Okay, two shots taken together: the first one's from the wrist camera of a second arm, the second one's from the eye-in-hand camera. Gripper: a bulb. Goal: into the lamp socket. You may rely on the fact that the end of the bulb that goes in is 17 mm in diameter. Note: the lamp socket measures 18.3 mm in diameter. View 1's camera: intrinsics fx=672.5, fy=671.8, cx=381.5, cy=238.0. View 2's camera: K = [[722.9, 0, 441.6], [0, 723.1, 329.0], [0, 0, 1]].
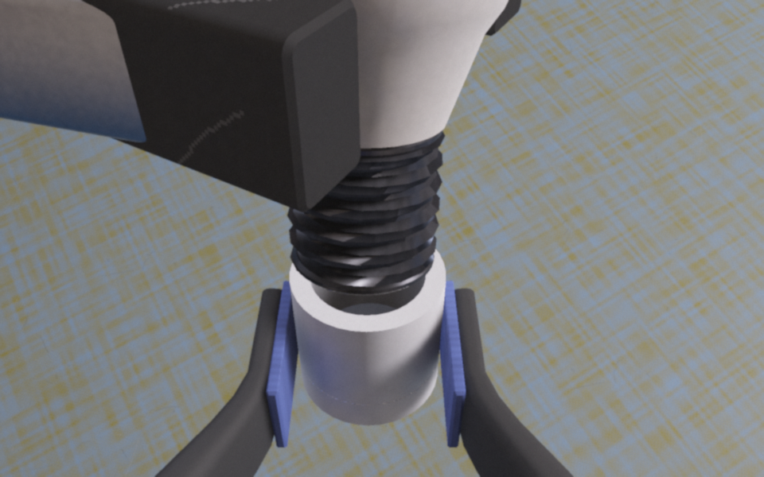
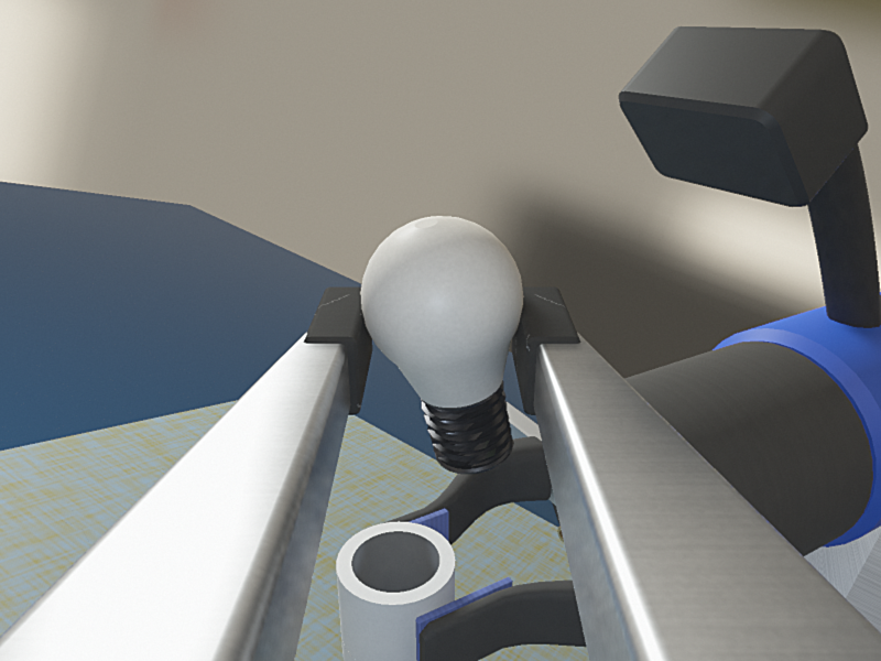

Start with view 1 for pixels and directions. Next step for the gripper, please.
Swing the bulb's rear end 11.9° toward the camera, pivoting on its leading end. Move the bulb 0.5 mm right and 18.9 mm away from the camera. Then push it straight in.
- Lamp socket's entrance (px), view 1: [367, 272]
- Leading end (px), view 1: [363, 257]
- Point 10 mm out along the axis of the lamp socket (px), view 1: [366, 223]
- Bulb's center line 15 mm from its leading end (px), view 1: [364, 135]
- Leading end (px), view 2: [474, 449]
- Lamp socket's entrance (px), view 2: [395, 560]
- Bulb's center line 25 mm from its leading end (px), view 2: [452, 347]
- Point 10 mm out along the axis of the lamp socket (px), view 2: [394, 521]
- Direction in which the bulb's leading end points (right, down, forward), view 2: [0.19, 0.86, 0.48]
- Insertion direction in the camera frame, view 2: [0.00, 0.91, 0.40]
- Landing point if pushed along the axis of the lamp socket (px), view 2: [472, 529]
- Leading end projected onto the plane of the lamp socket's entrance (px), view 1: [366, 368]

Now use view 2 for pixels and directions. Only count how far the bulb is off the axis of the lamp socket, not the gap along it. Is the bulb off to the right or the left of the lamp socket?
It's off to the right.

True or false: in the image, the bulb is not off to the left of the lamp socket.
True
